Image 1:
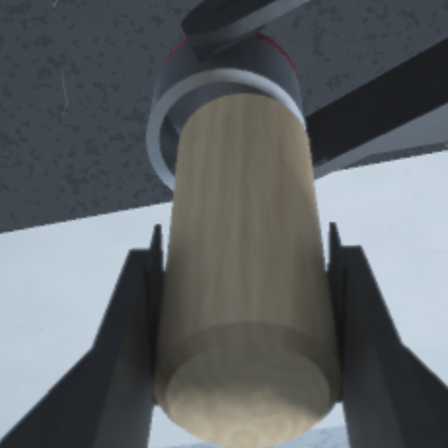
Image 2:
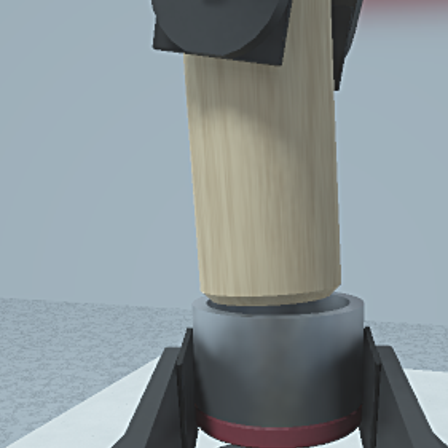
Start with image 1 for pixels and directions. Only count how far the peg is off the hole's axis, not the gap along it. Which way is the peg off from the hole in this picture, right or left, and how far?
Right, 3.6 mm
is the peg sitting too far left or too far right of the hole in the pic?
too far right
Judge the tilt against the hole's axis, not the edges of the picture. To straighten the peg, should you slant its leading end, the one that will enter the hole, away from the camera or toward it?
away
